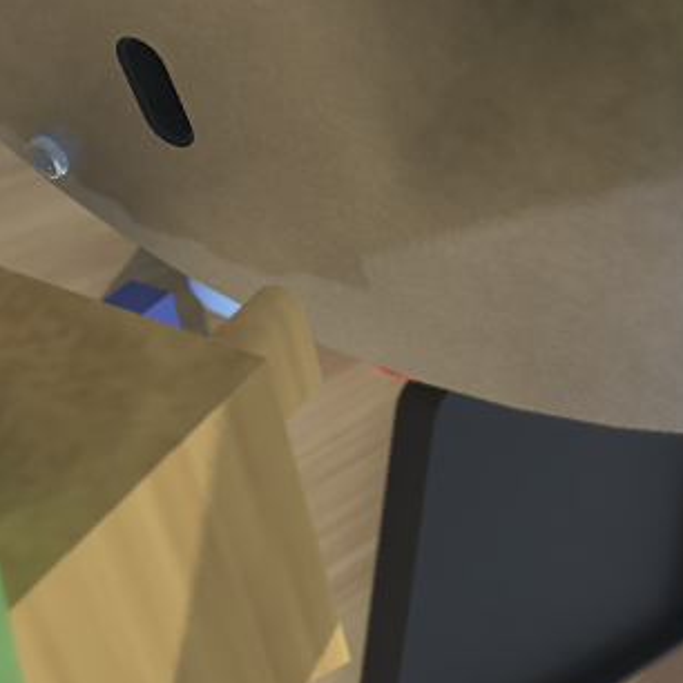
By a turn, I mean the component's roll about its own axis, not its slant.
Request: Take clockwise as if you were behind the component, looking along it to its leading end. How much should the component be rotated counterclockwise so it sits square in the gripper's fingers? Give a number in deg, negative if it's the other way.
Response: 23.5

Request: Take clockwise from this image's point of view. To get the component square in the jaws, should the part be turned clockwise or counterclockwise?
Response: Counterclockwise

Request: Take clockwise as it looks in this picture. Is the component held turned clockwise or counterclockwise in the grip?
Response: Clockwise

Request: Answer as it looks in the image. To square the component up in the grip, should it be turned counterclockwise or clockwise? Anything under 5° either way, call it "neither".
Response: Counterclockwise
